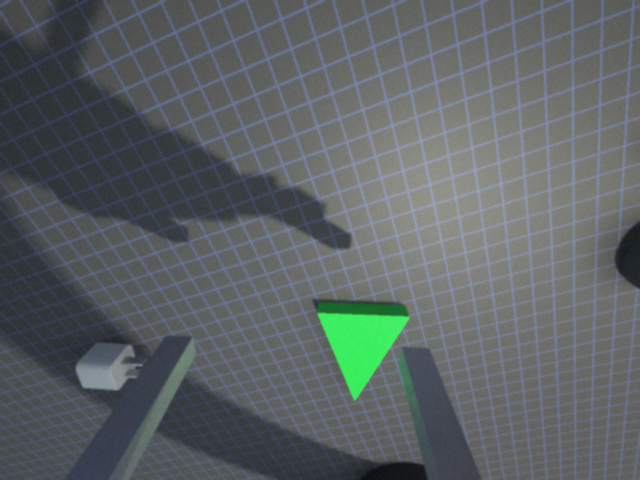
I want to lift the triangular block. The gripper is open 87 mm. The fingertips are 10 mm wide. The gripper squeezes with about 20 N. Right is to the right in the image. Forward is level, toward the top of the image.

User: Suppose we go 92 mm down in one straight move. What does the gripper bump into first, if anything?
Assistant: The table
